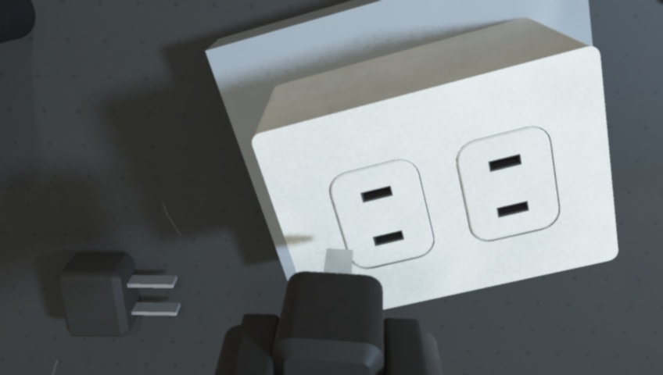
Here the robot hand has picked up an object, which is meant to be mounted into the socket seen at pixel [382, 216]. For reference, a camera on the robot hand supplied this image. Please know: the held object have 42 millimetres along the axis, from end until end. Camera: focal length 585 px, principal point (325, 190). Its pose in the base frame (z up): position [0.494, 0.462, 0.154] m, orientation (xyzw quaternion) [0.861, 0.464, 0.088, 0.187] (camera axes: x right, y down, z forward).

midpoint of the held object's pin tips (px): (339, 272)
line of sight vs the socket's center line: 27°
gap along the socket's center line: 9.3 mm
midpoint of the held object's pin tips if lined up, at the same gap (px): (385, 234)
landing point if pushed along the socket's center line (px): (339, 253)

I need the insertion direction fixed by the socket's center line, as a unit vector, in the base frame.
[0.00, 0.00, -1.00]

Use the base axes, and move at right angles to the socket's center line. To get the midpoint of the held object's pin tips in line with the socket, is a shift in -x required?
yes

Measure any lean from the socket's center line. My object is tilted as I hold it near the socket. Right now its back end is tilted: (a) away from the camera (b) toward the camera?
a

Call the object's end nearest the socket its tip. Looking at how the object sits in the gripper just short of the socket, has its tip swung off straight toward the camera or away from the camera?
Its tip has swung 4° toward the camera.

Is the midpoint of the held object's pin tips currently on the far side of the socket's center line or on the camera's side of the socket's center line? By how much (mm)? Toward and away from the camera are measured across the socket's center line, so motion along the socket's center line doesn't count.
9.7 mm to the far side

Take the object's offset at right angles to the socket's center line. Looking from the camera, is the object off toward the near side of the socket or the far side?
Far side

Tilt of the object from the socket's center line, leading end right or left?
right

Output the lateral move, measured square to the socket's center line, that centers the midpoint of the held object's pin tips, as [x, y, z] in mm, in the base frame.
[-2.9, 14.8, 0.0]

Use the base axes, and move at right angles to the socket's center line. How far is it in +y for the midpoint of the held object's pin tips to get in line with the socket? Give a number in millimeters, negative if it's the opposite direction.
+14.8

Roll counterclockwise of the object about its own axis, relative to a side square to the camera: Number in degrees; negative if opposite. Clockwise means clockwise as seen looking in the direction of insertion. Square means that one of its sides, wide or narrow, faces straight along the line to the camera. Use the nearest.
+3

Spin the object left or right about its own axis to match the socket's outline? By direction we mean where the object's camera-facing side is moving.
left
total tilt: 5°
